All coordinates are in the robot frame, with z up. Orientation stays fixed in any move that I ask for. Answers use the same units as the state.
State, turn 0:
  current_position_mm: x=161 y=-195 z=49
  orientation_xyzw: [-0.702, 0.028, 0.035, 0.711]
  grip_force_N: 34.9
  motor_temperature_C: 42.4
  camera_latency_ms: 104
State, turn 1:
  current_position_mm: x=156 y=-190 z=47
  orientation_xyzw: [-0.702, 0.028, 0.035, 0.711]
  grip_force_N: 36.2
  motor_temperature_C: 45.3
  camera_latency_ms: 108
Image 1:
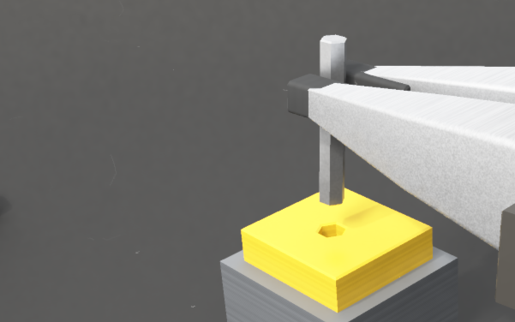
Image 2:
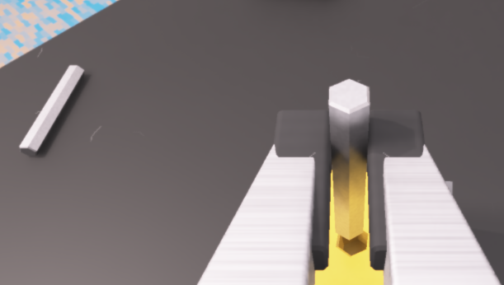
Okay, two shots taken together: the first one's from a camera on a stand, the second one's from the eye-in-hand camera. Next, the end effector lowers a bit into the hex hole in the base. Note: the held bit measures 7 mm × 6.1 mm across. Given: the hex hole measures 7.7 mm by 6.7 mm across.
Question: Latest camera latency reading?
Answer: 108 ms
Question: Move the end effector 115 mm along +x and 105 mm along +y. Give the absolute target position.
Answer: x=271 y=-85 z=47
